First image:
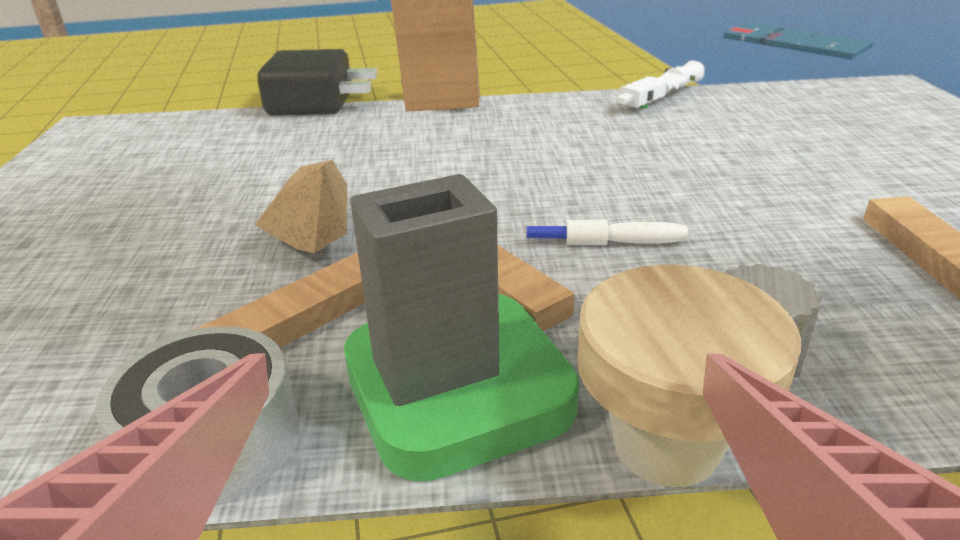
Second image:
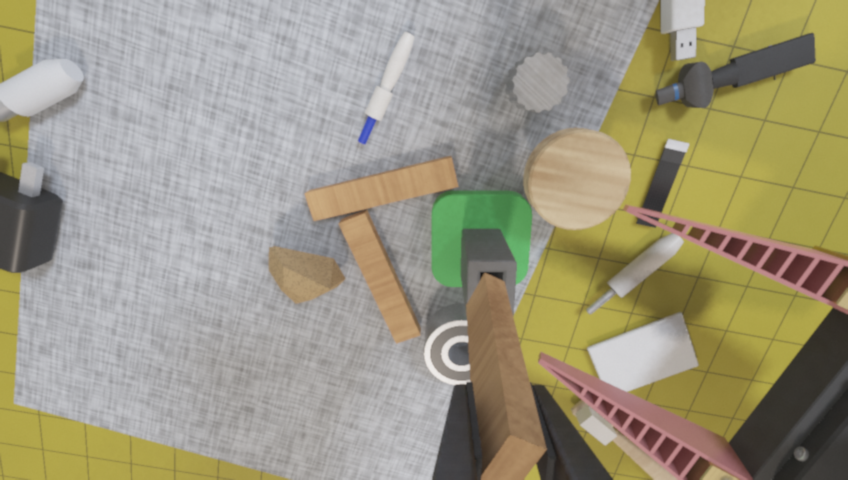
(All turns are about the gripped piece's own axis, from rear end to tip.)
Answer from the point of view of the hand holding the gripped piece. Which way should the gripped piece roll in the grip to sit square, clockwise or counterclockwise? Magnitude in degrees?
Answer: 25° counterclockwise
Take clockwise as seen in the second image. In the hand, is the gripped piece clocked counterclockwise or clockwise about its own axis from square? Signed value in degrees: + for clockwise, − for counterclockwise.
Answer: 25
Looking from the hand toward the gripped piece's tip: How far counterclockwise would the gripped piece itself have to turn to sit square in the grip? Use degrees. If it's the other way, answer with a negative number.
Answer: 25
